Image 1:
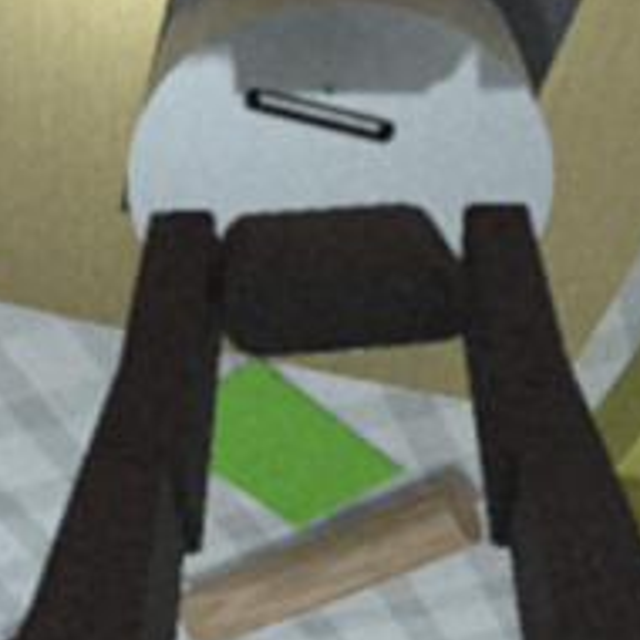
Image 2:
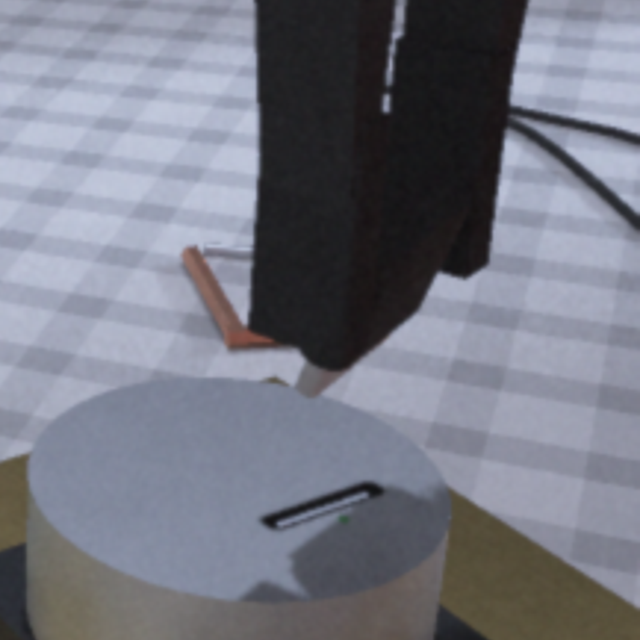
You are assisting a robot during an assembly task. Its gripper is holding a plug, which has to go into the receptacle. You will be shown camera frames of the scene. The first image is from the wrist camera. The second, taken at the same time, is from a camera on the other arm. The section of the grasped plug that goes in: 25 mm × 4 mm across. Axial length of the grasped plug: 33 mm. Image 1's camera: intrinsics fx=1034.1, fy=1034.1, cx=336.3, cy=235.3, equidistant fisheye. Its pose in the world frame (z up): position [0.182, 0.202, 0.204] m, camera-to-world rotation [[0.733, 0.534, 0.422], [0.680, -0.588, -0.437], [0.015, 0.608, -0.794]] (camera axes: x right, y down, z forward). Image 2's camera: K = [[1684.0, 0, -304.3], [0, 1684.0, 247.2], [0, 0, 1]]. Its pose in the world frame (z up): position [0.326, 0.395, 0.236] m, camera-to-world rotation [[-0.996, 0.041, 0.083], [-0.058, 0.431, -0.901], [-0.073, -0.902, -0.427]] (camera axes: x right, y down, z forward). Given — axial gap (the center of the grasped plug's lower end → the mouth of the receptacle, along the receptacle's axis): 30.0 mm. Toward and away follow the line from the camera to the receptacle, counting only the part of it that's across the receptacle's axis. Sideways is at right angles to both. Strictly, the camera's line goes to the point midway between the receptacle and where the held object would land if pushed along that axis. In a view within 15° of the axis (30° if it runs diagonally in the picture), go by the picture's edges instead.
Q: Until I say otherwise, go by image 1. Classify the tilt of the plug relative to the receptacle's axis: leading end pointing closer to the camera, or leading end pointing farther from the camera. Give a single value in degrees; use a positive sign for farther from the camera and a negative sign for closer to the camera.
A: +19
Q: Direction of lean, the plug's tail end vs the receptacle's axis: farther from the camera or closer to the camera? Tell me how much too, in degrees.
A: closer, 19°
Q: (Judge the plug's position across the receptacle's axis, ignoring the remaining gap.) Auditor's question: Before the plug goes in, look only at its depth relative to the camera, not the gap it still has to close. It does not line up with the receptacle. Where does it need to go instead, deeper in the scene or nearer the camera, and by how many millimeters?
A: Deeper in the scene, 0.9 mm
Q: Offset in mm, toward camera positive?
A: 0.9 mm
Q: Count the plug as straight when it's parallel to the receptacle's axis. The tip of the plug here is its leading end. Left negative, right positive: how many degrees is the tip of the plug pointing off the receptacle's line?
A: -5°
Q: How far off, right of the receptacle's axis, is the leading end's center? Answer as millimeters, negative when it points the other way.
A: +0.2
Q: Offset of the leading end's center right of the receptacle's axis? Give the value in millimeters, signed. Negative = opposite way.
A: +0.2
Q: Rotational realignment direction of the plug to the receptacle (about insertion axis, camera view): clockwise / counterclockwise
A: clockwise
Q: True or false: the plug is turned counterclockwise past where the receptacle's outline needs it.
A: True
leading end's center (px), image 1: (322, 219)
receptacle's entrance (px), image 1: (320, 115)
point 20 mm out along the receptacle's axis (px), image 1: (320, 184)
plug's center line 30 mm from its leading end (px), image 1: (348, 302)
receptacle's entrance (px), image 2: (323, 505)
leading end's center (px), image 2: (342, 361)
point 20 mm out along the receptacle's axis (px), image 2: (333, 409)
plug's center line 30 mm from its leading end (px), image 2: (403, 231)
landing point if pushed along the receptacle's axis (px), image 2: (327, 508)
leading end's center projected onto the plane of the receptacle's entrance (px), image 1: (321, 110)
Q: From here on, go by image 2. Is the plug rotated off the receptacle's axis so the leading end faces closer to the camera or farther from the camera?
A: farther
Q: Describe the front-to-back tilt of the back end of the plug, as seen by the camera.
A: Leaning toward the camera
